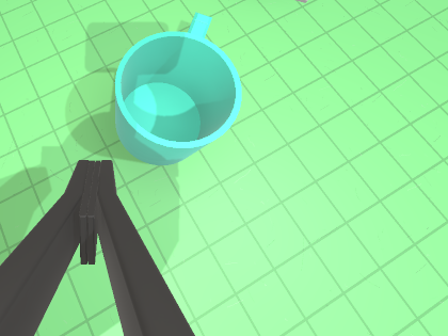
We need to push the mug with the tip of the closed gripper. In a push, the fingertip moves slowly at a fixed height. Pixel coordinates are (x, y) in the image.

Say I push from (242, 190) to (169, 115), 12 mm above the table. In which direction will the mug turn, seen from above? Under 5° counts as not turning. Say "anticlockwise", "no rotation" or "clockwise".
no rotation
